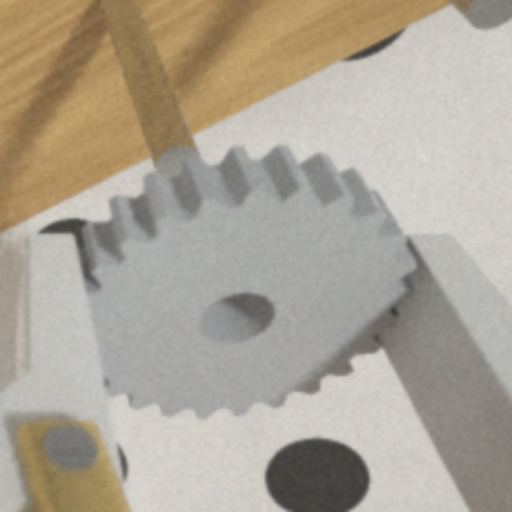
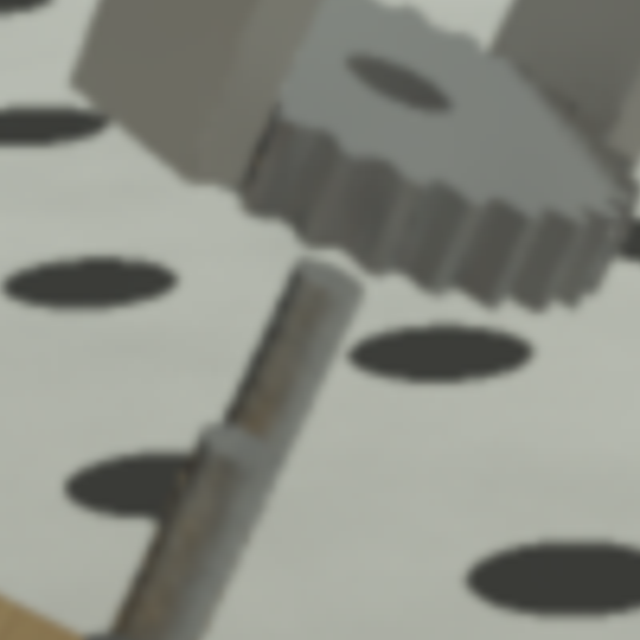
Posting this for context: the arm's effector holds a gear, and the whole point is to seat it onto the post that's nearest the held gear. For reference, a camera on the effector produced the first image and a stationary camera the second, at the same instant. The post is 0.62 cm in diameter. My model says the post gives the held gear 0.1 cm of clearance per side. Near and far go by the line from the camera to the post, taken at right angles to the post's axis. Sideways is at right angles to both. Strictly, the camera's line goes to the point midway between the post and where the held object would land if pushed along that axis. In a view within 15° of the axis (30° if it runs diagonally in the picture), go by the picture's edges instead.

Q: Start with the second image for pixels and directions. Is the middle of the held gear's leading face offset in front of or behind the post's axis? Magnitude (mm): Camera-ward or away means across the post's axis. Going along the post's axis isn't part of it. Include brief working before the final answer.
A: The second image: leading end at [357, 172], post at [241, 446]
The first image: leading end at [220, 273], post at [178, 164]
Let g be the gap along the axis, d the offset away from the second image's camera, and s the offset to the right in the second image
s ≈ -0.7 mm
In the second image it looks 20.8 mm out along the axis: 0.93 g + 0.38 d = 20.8
In the first image it looks 0.2 mm across the axis (right is positive): 0.99 d + 0.17 s = 0.2
Solving: g = 22.2 mm, d = 0.3 mm
Answer: Behind, 0.3 mm

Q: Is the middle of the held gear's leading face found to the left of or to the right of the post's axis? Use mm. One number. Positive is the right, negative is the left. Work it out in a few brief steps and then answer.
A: Leading end at [357, 172], post at [241, 446]
Gap along the axis ≈ 22.4 mm
Pushed straight on, it lands at [232, 441]
Its miss has a component of 9.7 px to the left
Scale that way ≈ 13.98 px/mm
Offset = 9.7 / 13.98 = 0.7 mm
Answer: -0.7

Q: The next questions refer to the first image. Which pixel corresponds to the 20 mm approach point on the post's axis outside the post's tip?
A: [215, 264]

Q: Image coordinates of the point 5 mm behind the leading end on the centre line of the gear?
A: [231, 304]

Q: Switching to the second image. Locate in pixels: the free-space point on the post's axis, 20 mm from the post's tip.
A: [352, 206]

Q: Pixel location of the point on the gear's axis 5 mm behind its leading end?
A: [386, 111]

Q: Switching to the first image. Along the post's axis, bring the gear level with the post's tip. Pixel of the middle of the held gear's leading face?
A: [177, 160]
